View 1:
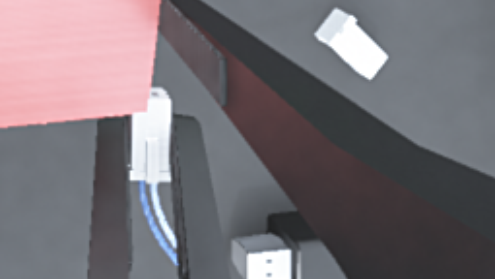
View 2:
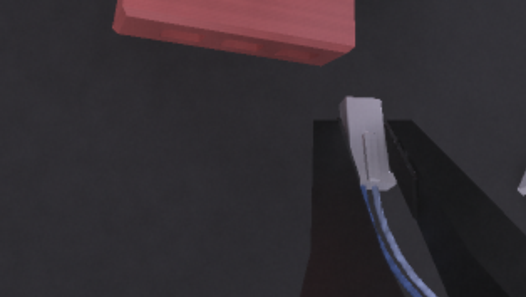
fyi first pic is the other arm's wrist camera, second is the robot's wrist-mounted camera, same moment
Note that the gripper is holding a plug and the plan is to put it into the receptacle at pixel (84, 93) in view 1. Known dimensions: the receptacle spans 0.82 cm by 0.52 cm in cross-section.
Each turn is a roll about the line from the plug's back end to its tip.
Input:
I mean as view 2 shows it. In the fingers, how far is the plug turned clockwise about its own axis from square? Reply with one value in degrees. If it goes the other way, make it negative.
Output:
+12
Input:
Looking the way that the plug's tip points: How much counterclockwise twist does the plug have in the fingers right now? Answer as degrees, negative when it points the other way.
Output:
-12
